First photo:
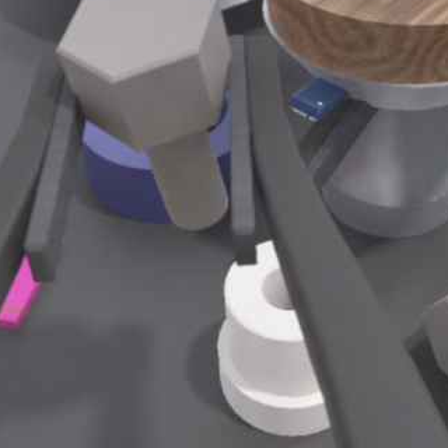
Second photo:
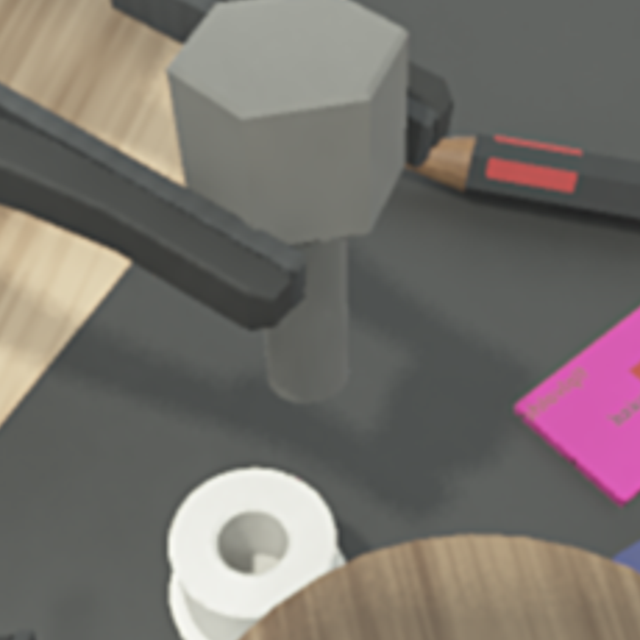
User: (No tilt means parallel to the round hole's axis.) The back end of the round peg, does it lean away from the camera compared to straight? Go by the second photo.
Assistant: Yes

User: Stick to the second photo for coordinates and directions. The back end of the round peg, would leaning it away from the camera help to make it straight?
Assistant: No

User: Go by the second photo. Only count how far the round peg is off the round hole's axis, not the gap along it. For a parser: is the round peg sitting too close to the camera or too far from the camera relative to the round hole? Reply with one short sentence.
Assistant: It is too far from the camera.

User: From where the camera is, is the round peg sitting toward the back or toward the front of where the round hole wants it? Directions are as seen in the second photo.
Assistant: back

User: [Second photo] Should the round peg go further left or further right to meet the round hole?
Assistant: left

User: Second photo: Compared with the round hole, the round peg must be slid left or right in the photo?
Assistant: Left
